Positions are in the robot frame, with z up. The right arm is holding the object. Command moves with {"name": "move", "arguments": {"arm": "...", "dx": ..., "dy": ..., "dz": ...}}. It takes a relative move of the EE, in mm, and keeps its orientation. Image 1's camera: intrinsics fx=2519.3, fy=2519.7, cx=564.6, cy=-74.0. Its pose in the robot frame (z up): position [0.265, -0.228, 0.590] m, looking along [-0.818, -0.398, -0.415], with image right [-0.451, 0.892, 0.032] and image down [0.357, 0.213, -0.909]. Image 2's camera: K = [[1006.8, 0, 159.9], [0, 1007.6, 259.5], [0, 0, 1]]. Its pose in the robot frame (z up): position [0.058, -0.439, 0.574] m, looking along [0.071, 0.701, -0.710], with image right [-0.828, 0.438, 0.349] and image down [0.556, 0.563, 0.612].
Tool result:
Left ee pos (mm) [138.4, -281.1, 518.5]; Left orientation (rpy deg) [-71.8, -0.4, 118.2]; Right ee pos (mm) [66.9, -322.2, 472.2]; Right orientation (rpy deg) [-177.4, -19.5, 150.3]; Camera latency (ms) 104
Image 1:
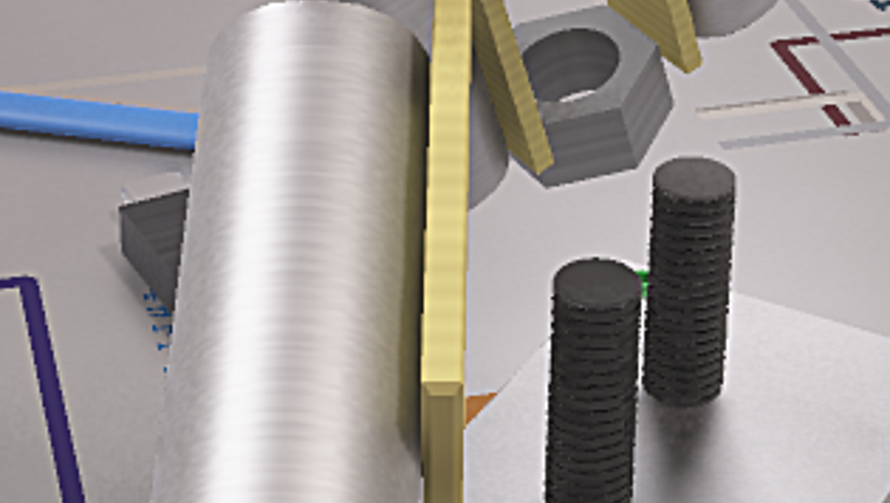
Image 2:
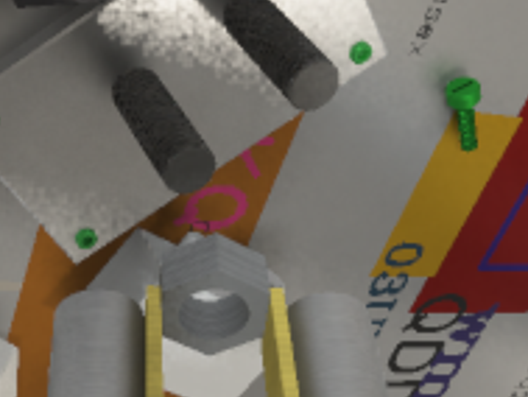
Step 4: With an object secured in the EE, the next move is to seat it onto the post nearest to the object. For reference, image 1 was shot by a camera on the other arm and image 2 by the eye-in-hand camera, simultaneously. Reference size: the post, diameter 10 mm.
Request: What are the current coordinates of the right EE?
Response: [66.9, -322.2, 472.2]
